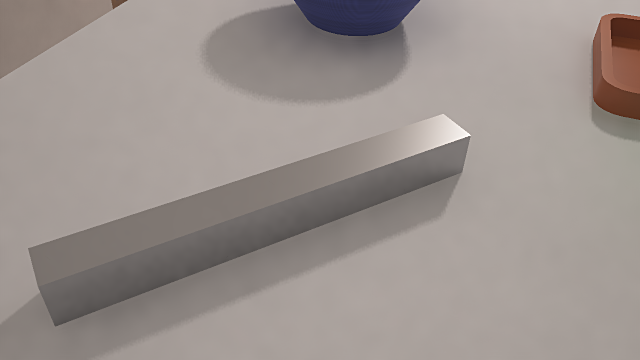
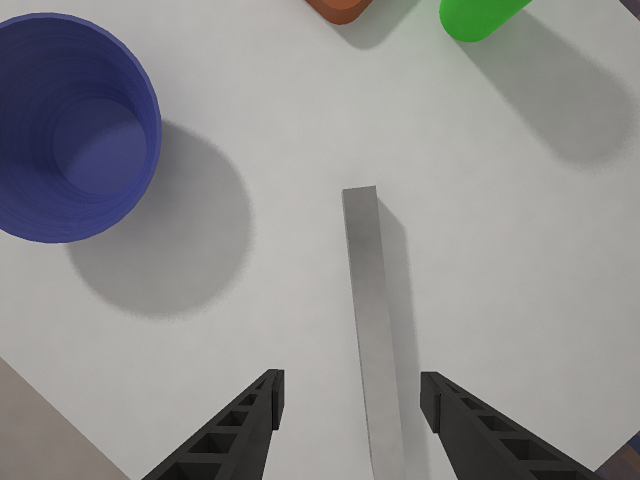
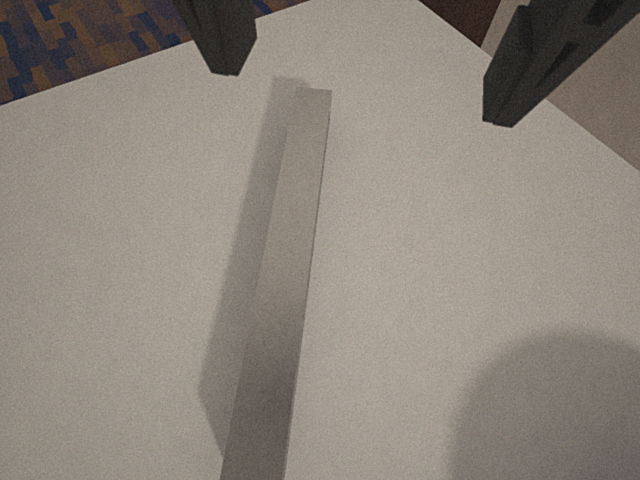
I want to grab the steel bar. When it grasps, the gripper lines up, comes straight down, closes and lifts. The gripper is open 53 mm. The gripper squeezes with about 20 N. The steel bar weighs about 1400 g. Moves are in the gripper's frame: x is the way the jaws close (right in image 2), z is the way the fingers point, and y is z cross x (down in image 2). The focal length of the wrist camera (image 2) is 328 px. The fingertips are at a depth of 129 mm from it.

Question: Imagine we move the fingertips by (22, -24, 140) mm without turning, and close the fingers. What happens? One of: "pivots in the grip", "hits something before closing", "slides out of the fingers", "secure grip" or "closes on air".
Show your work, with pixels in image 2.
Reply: Open fingertips: (333, 273) and (399, 273)
Their height above the table: 20 mm
Way in: clear.
The fingers overlap it by 8 mm from their tips.
Width at the pads: 27 mm
Once gripped, the pads press on it about 5° from head-on.
Weight: about 1400 g
Center of mass: (373, 334), 53 mm horizontally from the middle of where it's gripped
That's more twist than the pads can resist.
Answer: pivots in the grip
